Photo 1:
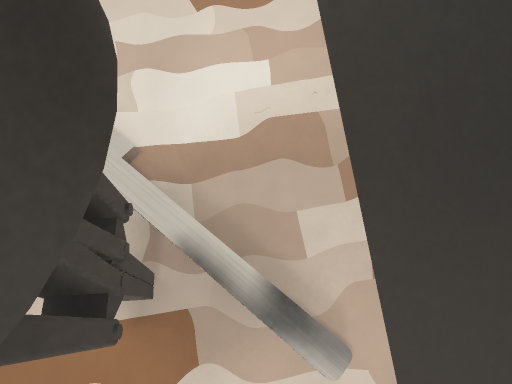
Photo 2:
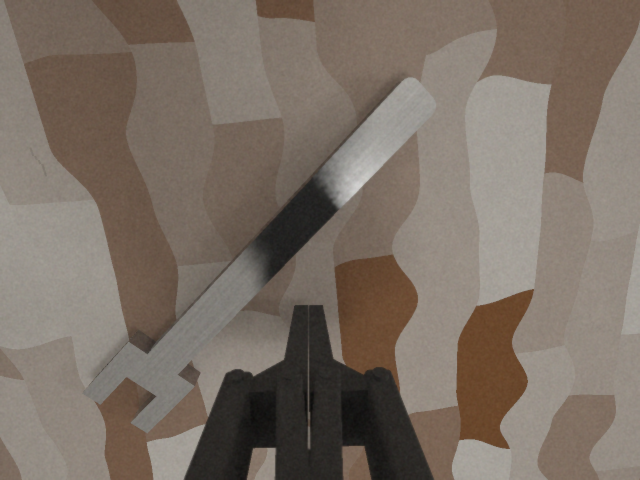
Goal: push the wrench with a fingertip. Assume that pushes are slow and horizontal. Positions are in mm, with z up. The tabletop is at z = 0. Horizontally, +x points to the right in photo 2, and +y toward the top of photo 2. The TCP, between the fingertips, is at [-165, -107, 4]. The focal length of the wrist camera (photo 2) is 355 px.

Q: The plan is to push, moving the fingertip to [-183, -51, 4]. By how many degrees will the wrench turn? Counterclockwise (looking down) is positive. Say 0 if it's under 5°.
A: 22

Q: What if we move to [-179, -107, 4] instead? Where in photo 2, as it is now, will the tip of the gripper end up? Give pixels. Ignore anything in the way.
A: [274, 327]
